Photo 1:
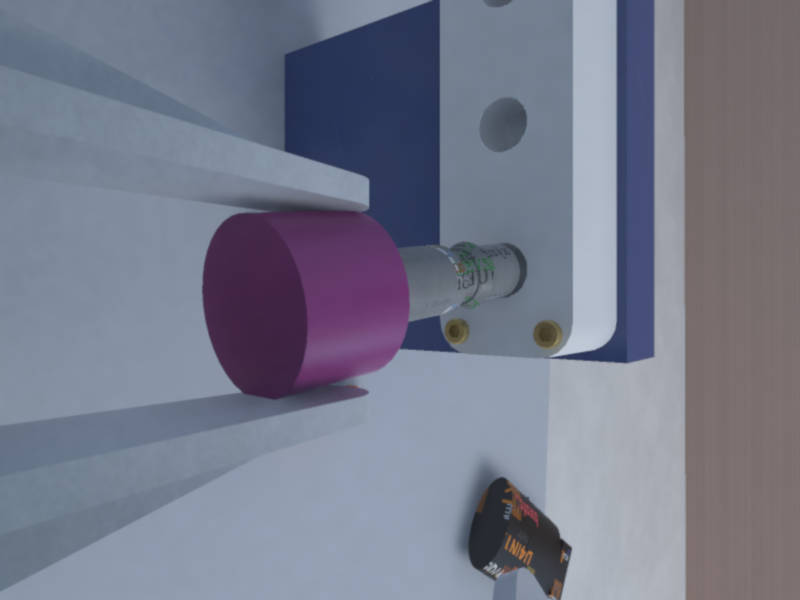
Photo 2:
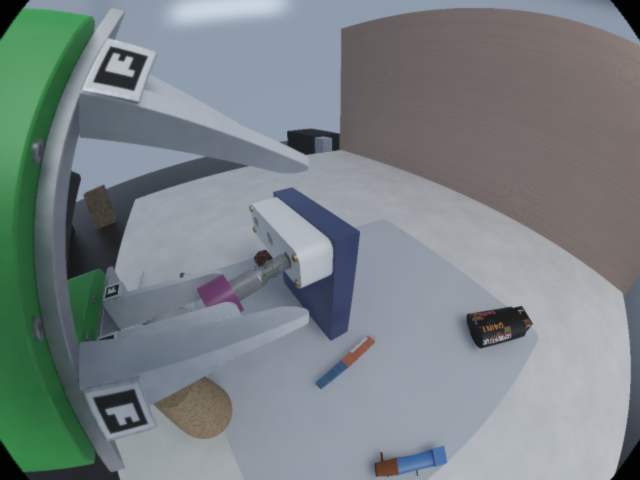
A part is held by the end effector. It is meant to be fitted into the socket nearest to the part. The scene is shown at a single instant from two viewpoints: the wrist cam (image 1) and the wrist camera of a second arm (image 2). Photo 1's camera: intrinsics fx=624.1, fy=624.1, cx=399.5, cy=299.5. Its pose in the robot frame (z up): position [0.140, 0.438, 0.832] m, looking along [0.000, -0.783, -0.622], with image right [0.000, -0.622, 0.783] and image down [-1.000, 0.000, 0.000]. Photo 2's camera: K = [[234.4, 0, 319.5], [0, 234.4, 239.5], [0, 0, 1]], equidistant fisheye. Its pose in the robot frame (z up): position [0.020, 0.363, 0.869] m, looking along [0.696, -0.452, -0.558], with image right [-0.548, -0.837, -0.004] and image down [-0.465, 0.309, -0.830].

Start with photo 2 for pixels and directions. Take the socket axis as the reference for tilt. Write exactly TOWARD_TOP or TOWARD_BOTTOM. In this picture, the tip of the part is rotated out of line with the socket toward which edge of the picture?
TOWARD_TOP
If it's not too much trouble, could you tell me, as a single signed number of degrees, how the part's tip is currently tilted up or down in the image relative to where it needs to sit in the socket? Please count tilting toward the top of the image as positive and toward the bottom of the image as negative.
+9°
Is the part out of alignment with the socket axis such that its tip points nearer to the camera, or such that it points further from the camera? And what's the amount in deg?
further, 1 degree
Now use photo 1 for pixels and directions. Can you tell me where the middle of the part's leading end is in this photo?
(498, 270)
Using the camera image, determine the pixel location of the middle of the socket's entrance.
(502, 270)
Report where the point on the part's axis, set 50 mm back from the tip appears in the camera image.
(329, 296)
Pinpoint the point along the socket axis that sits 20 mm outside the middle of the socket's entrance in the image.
(454, 266)
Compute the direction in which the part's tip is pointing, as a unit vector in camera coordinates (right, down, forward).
[0.70, -0.12, 0.70]
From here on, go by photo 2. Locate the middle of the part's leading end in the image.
(285, 260)
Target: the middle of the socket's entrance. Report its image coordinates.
(287, 260)
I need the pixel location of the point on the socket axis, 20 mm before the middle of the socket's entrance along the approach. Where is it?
(263, 269)
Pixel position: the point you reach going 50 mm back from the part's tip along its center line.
(227, 295)
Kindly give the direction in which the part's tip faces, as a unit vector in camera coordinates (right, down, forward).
[0.76, -0.45, 0.47]
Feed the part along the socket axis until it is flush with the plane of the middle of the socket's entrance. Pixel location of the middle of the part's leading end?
(287, 260)
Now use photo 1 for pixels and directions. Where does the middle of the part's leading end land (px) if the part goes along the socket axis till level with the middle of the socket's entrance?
(502, 270)
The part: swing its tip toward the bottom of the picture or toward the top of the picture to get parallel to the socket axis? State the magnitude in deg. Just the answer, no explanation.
down, 8 degrees
